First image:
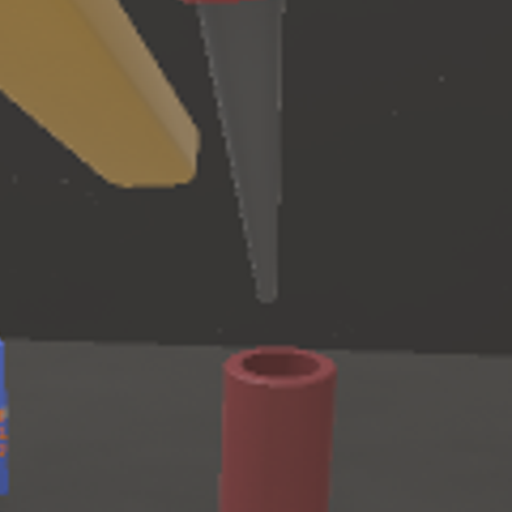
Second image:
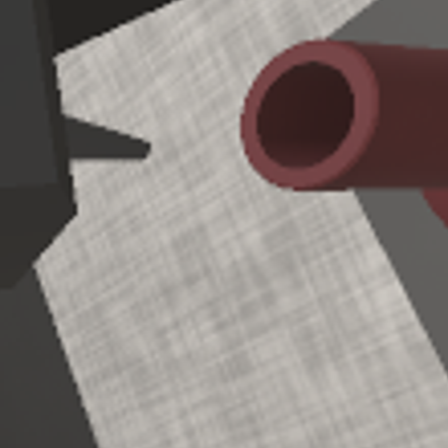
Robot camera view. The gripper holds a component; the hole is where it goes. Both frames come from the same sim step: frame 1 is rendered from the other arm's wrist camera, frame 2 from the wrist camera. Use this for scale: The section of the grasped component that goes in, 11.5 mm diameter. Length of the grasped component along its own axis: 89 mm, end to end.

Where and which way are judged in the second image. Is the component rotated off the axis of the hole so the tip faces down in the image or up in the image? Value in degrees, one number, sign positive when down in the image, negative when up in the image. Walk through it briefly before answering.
Tip at (143, 150)
10 mm back along its center line: (77, 140)
If it were straight, that would be at (82, 149)
The difference has a component of 8.6 px up in the image
At about 9.01 px/mm, that's 8.6 / 9.01 = 1.0 mm
Its rear end leans asin(1.0 / 10) = 6° that way, so its tip points down in the image
=> 6
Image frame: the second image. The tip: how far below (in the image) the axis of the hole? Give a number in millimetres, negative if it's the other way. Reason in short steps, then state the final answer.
Tip at (143, 150), hole at (303, 115)
Gap along the axis ≈ 13.1 mm
Pushed straight in, it lands at (217, 151)
Its miss has a component of 38.0 px down in the image
Scale that way ≈ 8.77 px/mm
Offset = 38.0 / 8.77 = 4.3 mm
=> 4.3
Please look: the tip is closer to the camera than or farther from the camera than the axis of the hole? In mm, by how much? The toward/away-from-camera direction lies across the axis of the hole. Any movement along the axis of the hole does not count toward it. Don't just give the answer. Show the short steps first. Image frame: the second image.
The second image: tip at (143, 150), hole at (303, 115)
The first image: tip at (268, 300), hole at (280, 364)
Let g be the gap along the axis, d the offset away from the second image's camera, and s the offset downward in the second image
s ≈ 4.3 mm
In the second image it looks 16.1 mm out along the axis: 0.57 g + 0.82 d - 0.02 s = 16.1
In the first image it looks 8.8 mm out along the axis: 0.95 g - 0.27 d - 0.17 s = 8.8
Solving: g = 13.1 mm, d = 10.7 mm
=> Farther, 10.7 mm
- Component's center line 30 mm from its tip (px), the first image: (247, 82)
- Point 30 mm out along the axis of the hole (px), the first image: (289, 160)
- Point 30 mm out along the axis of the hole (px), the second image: (118, 108)
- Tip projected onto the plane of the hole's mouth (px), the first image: (264, 389)
